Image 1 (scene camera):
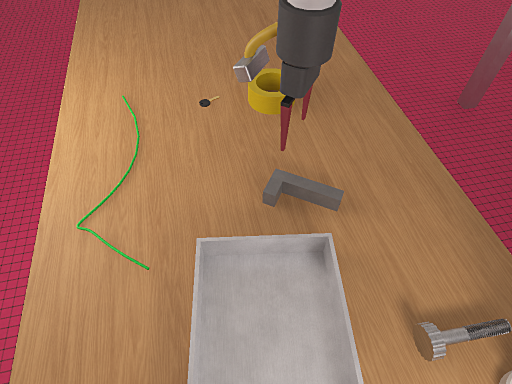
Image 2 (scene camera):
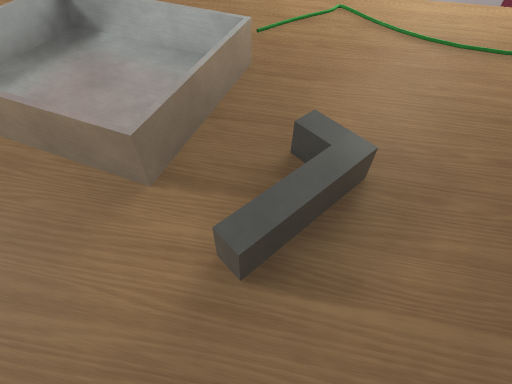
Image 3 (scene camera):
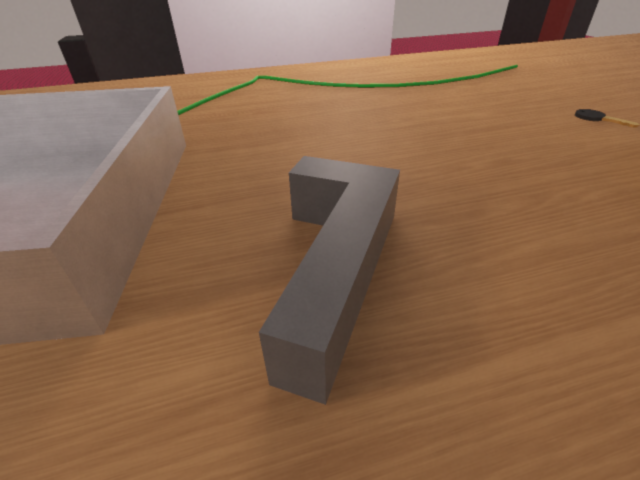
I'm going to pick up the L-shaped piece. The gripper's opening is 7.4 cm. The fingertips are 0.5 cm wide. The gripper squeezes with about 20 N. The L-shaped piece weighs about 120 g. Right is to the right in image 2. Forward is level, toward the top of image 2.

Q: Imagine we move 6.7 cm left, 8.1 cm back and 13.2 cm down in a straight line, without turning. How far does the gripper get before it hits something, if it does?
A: All the way
